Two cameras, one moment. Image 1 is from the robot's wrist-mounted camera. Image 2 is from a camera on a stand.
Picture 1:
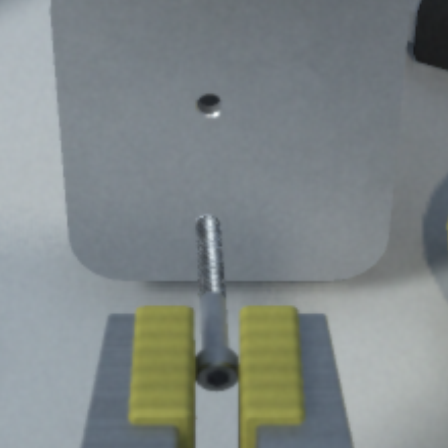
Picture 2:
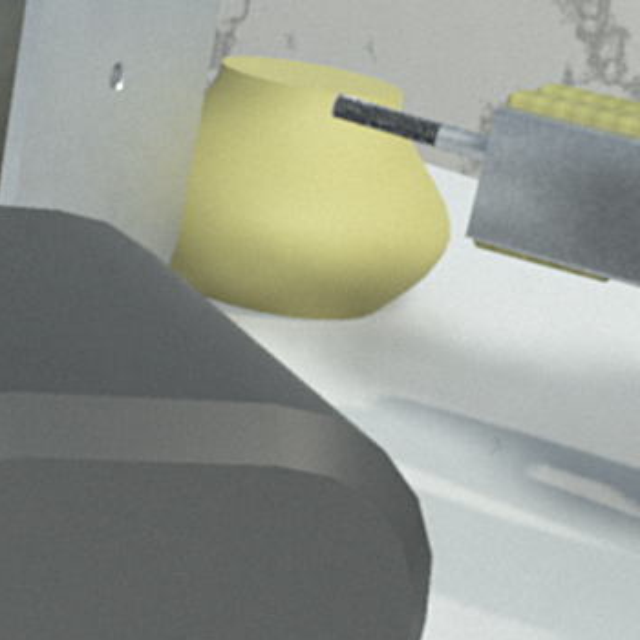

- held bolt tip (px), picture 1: (207, 223)
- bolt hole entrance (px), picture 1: (209, 105)
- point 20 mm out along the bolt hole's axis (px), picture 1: (209, 197)
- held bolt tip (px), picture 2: (335, 105)
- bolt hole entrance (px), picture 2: (117, 77)
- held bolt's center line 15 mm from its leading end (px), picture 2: (458, 141)
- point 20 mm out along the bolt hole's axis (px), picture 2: (262, 113)
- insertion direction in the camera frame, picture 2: [-0.85, -0.30, 0.44]
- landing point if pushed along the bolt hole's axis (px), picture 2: (121, 52)
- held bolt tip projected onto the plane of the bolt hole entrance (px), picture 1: (208, 86)

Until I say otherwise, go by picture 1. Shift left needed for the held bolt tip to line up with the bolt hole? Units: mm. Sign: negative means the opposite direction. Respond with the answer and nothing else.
-0.1

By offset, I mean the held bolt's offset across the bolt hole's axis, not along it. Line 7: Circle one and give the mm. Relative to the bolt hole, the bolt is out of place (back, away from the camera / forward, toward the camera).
Forward, toward the camera, 3.0 mm

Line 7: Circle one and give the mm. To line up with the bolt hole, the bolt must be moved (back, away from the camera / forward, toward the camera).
Back, away from the camera, 3.0 mm

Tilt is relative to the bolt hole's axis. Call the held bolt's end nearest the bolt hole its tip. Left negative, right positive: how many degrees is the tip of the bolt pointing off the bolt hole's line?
-3°

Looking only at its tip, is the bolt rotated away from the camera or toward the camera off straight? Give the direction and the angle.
Toward the camera, 3°

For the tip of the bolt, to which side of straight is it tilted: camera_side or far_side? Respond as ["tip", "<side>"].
["tip", "camera_side"]

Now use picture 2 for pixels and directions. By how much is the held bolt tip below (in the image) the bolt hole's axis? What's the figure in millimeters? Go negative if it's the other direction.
-3.0
